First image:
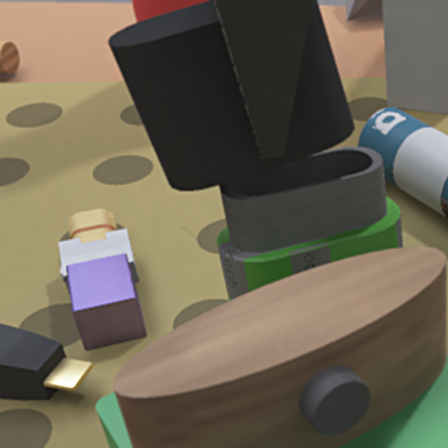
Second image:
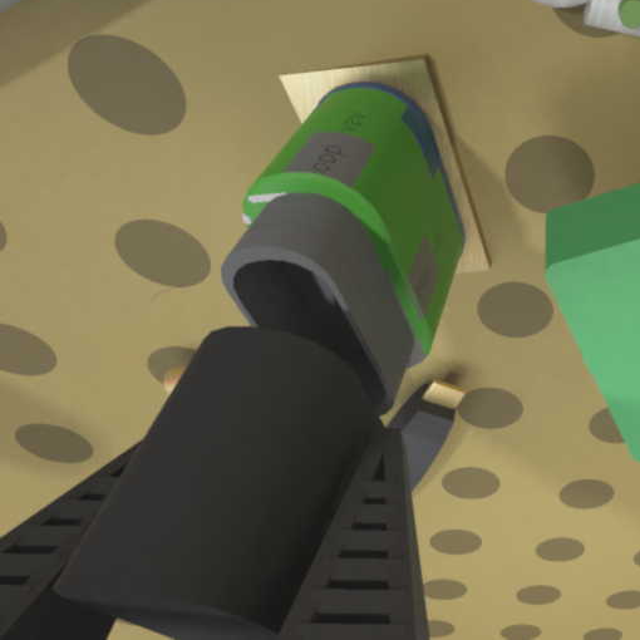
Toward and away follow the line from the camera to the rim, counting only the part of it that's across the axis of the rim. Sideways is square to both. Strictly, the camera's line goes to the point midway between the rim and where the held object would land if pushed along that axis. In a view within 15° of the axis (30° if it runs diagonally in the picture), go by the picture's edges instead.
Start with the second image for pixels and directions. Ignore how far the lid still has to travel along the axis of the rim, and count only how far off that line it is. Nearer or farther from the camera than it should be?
farther

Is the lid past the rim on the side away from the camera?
Yes

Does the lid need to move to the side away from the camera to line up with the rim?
No

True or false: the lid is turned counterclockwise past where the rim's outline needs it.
False

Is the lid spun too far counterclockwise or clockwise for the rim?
Clockwise

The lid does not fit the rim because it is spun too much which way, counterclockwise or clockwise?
clockwise

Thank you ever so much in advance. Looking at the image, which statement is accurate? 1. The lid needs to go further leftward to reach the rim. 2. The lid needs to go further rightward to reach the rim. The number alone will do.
1

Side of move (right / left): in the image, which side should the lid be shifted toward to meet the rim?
Left

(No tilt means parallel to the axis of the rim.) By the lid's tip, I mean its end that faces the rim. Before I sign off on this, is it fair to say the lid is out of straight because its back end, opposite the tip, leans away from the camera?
Yes

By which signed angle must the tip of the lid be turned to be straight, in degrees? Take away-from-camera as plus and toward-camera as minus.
+10.2°
